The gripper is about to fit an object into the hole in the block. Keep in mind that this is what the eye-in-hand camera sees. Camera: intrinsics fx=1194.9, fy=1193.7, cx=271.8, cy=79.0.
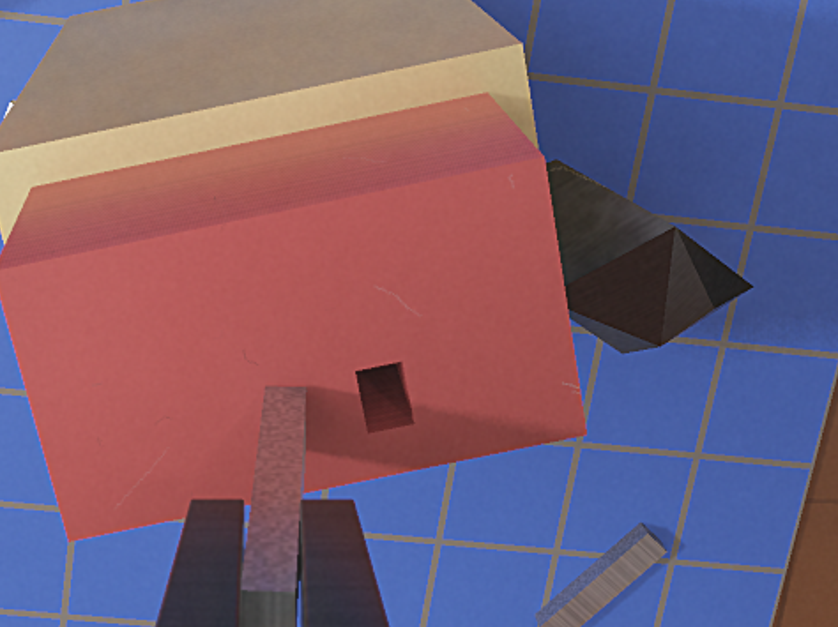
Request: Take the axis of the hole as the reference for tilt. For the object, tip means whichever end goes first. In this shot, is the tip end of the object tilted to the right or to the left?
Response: It's tilted to the right.

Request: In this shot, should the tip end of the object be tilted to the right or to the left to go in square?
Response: It should be tilted to the left.

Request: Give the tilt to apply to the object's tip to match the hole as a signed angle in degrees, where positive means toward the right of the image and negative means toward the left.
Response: -6°

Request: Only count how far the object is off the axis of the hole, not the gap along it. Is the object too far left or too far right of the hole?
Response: left

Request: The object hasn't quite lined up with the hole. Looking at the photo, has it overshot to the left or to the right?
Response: It has overshot to the left.

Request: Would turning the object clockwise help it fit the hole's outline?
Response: No.

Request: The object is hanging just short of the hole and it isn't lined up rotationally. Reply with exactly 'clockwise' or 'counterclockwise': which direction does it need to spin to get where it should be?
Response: counterclockwise

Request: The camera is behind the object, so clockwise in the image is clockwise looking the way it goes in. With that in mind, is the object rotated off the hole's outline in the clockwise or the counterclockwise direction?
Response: It's rotated off in the clockwise direction.
